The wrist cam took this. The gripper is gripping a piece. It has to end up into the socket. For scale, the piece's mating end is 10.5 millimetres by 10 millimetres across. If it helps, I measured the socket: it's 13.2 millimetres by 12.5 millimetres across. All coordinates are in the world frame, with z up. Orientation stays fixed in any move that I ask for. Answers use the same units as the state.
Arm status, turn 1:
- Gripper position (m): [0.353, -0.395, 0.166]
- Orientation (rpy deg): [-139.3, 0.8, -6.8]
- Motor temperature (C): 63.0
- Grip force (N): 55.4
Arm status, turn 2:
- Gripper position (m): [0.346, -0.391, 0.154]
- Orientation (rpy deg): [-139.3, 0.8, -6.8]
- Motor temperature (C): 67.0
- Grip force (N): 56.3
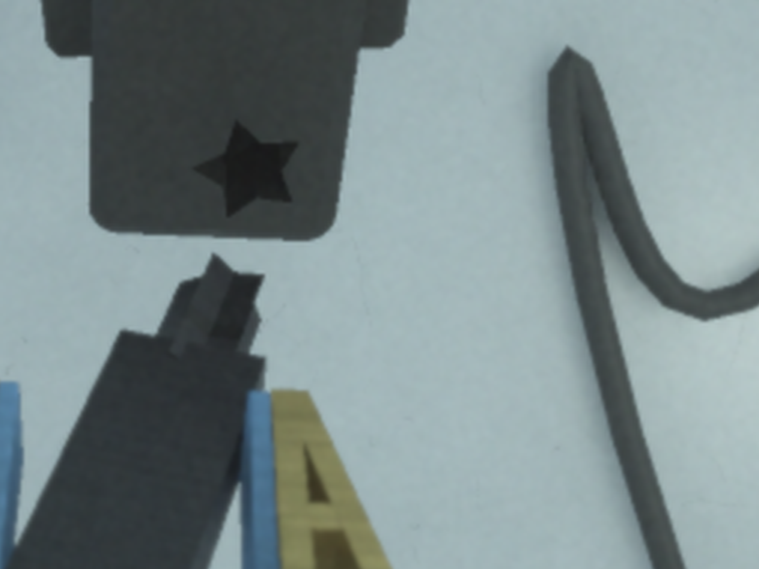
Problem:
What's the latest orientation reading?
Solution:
[-139.3, 0.8, -6.8]
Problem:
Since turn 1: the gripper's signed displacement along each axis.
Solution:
[-0.007, 0.004, -0.012]
